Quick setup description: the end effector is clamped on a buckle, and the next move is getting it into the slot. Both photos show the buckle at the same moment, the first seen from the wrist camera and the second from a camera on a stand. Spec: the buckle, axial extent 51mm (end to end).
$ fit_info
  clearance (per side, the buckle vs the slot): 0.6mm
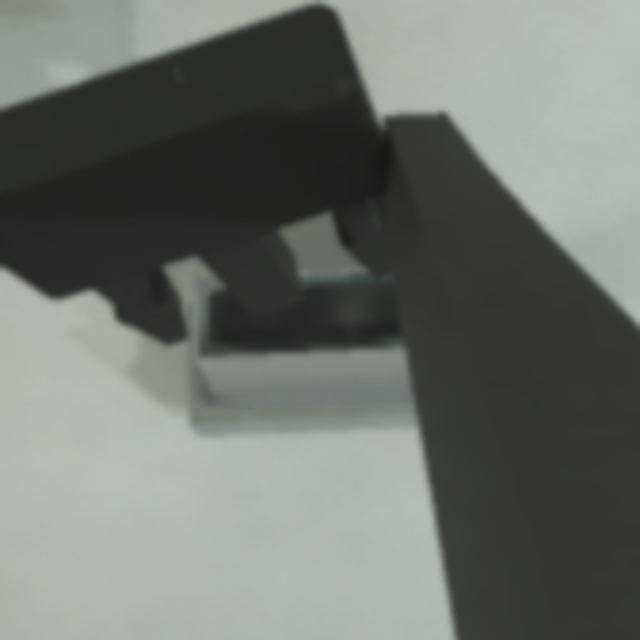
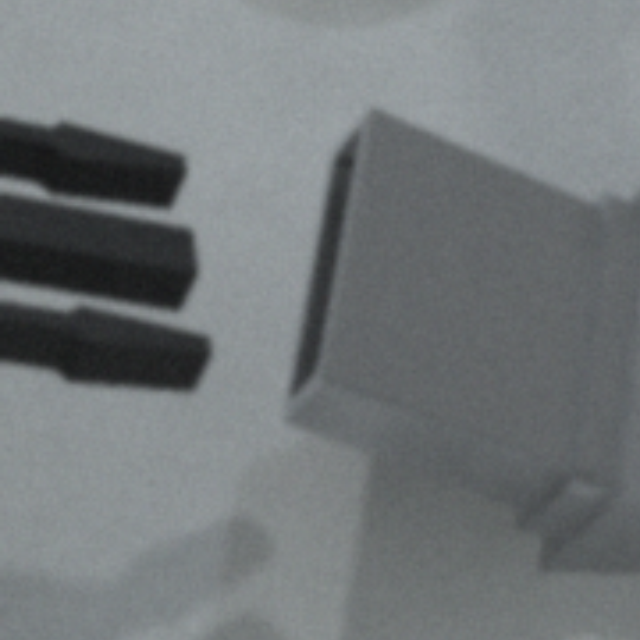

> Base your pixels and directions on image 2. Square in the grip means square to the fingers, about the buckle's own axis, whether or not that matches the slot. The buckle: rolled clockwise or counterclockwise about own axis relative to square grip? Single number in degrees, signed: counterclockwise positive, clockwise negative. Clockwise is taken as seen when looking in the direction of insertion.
12
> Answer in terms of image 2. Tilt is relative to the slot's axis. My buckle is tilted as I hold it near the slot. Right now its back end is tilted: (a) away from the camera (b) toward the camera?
b
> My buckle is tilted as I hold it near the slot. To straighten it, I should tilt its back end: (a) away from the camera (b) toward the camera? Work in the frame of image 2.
a
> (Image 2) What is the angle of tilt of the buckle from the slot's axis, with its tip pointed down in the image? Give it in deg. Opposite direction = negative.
-11
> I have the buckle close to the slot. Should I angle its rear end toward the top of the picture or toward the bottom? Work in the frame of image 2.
Top
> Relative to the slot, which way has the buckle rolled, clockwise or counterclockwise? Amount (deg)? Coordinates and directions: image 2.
Counterclockwise, 13 deg
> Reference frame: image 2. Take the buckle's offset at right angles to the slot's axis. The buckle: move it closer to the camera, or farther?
Farther
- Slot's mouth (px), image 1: (337,311)
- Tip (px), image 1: (275,285)
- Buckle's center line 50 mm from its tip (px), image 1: (133,114)
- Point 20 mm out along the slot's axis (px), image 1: (341,273)
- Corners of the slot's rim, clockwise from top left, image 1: (206,289), (465,277), (471,334), (207,346)
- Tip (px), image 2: (189,271)
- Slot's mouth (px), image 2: (326,260)
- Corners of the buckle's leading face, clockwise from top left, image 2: (185,152), (213,356), (193,396), (166,192)
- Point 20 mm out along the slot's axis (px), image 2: (141,185)
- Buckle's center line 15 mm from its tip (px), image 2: (36,243)
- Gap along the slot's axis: 13.4 mm
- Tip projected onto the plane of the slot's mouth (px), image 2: (313,320)
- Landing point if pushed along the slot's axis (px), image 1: (278,310)
